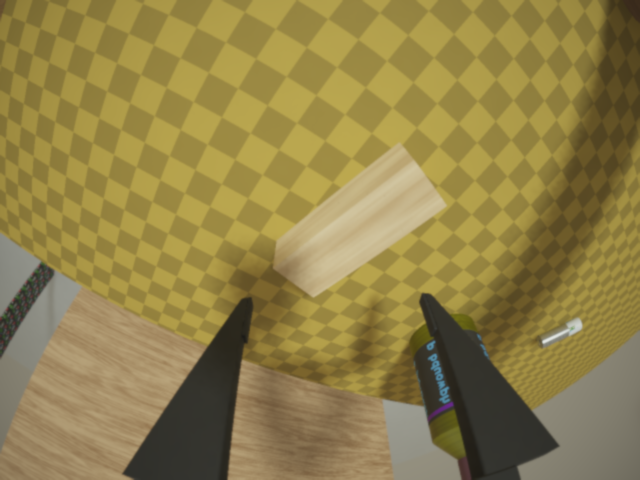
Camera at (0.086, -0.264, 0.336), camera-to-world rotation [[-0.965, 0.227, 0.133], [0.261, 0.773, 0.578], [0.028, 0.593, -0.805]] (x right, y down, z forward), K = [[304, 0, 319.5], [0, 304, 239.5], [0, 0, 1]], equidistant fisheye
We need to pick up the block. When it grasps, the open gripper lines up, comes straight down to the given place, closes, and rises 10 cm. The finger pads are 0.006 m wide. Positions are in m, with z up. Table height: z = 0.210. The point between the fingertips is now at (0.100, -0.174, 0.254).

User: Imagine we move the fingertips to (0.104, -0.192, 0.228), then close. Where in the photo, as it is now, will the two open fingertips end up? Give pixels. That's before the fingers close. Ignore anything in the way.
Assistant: (236, 231) and (393, 229)

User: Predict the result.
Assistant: A finger hits the block on the way in.

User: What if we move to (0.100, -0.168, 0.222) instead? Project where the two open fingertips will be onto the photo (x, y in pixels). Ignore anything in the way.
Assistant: (266, 261) and (403, 259)

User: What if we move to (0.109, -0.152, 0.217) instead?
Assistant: (263, 279) and (388, 276)
